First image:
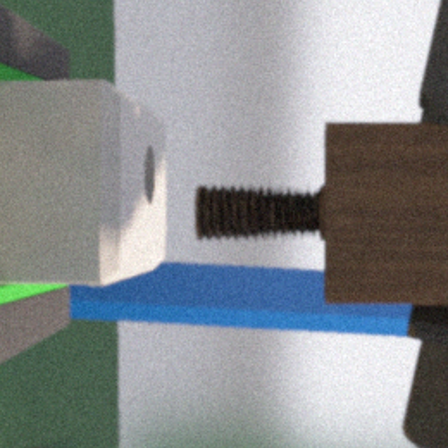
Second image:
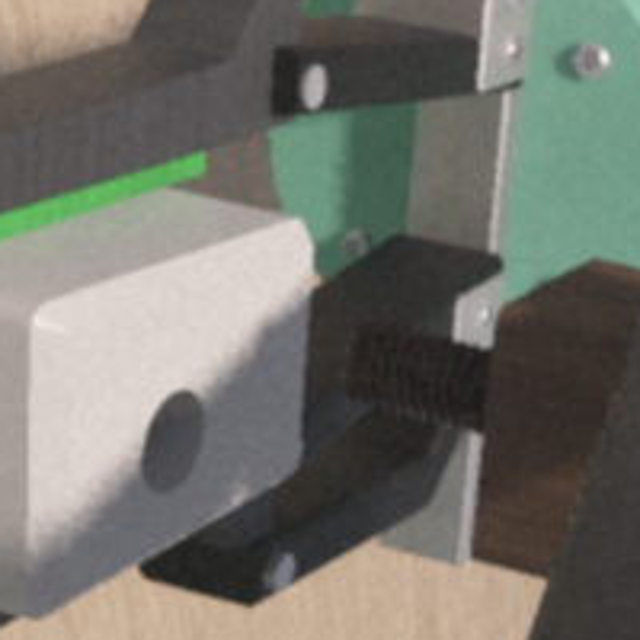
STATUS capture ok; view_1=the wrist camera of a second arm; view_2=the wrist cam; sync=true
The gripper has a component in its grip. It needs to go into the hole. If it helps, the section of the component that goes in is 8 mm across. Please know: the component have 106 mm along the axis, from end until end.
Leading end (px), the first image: (197, 212)
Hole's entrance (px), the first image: (150, 175)
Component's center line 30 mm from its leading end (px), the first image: (419, 213)
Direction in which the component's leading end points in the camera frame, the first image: [-1.00, 0.00, 0.10]
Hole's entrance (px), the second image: (173, 442)
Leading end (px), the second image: (361, 359)
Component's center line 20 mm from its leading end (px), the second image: (564, 411)
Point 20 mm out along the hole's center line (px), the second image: (383, 499)
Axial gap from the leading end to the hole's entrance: 9.4 mm
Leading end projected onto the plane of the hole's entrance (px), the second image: (270, 336)
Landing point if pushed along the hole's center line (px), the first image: (130, 212)

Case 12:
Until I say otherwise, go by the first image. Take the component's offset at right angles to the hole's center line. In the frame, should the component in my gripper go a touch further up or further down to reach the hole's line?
up

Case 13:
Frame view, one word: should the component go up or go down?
up

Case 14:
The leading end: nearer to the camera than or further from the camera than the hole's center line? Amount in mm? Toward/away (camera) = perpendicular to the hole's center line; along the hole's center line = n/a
Nearer, 15.1 mm

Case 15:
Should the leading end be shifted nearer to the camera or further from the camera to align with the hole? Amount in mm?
Further, 15.1 mm

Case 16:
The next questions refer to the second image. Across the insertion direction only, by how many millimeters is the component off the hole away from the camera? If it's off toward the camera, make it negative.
+11.5 mm

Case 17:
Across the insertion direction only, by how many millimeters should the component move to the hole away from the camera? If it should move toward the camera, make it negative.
-11.5 mm
